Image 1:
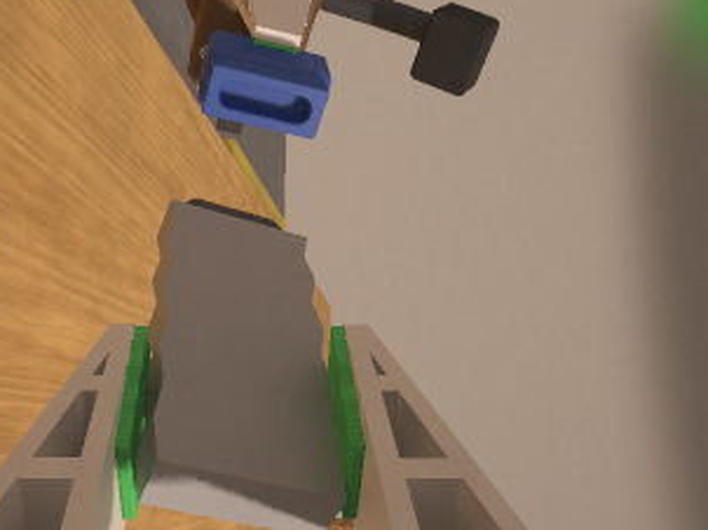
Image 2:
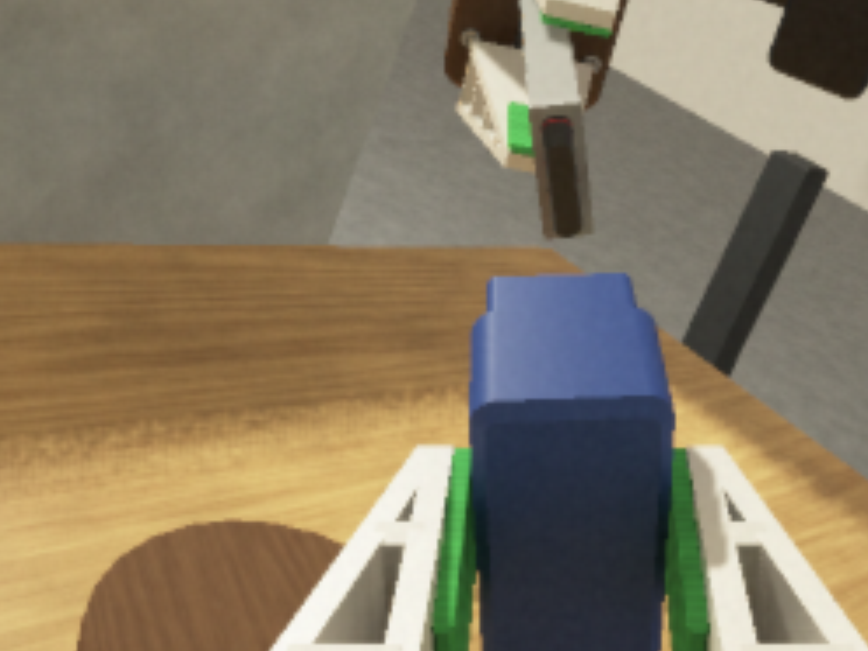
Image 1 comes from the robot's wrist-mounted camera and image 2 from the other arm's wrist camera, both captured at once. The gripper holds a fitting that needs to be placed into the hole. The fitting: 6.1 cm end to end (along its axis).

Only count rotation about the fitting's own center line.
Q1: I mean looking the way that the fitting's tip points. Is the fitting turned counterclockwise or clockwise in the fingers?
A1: Clockwise
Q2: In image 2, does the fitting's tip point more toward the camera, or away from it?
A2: Toward
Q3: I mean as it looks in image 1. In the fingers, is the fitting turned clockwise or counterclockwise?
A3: Clockwise
